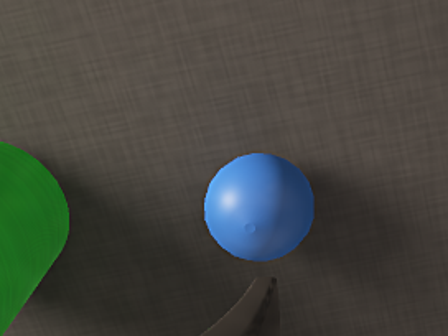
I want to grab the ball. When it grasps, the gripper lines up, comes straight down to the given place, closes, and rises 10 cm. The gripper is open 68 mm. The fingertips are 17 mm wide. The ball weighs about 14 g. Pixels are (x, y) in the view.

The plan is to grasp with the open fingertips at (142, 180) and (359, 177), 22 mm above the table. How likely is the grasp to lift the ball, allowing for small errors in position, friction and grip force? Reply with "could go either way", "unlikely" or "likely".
could go either way
